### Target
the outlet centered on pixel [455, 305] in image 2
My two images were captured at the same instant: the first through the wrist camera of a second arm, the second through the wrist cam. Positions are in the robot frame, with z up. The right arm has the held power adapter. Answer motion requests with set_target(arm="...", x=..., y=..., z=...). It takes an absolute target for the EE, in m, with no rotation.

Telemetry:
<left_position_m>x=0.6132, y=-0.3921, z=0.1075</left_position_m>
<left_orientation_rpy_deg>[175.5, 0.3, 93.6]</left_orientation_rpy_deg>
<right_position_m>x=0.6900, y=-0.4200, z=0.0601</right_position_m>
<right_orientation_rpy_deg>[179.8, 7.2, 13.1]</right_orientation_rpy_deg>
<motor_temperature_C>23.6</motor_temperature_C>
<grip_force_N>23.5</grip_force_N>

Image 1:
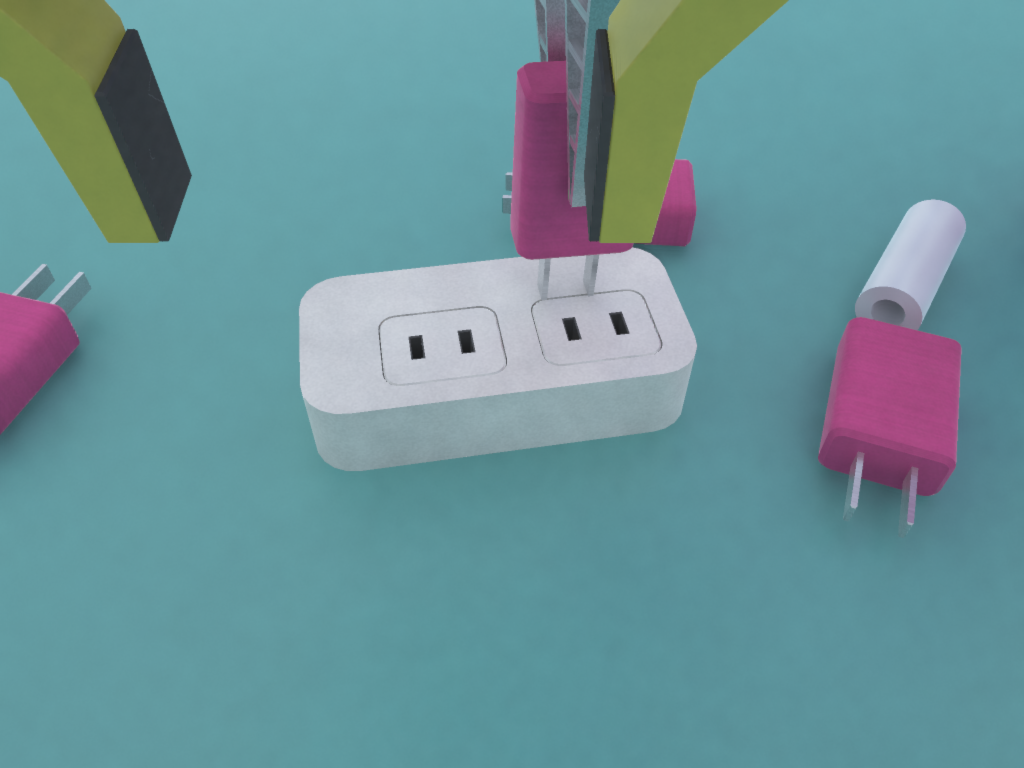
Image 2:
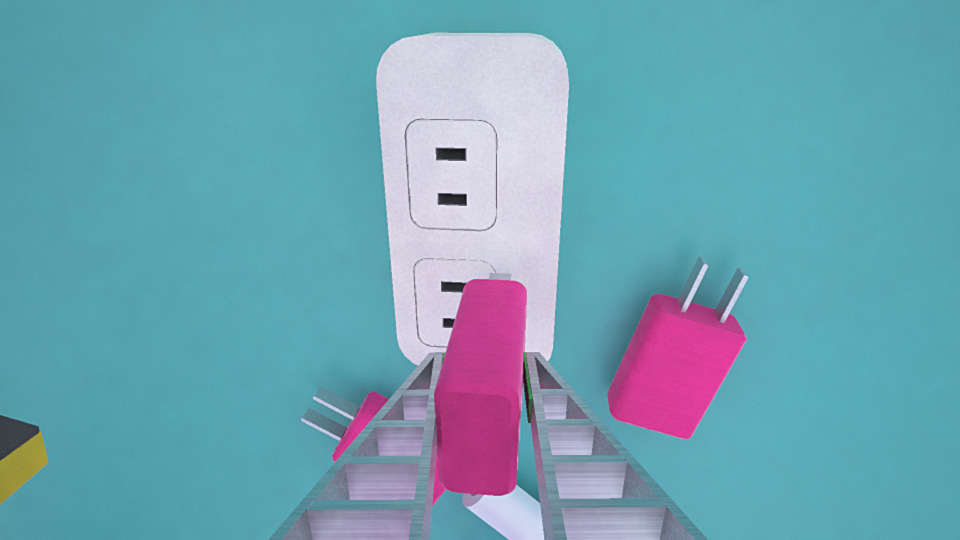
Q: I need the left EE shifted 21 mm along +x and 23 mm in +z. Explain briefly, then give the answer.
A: Now at x=0.6132, y=-0.3921, z=0.1075
Move by x=0.0210, y=0.0000, z=0.0230
x: 0.6132 + 0.0210 = 0.6342
y: -0.3921 + 0.0000 = -0.3921
z: 0.1075 + 0.0230 = 0.1305
Final answer: set_target(arm="left", x=0.6342, y=-0.3921, z=0.1305)

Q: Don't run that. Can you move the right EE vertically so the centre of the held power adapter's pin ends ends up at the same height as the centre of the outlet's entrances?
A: set_target(arm="right", x=0.6900, y=-0.4200, z=0.0597)

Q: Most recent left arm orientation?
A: [175.5, 0.3, 93.6]
